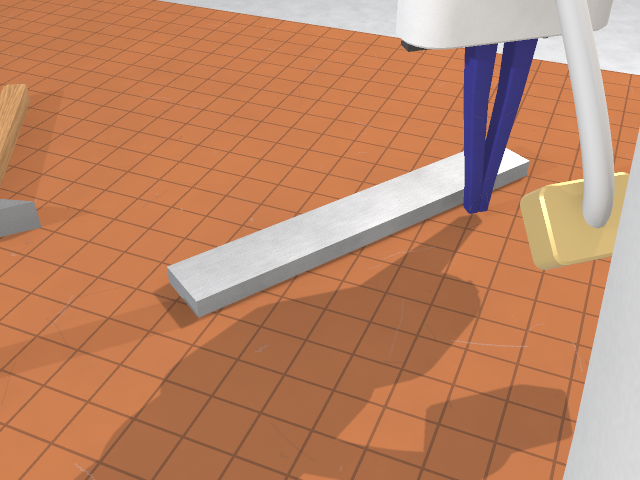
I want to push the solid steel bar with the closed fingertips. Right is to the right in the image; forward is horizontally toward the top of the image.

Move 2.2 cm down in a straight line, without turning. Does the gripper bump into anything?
Yes.
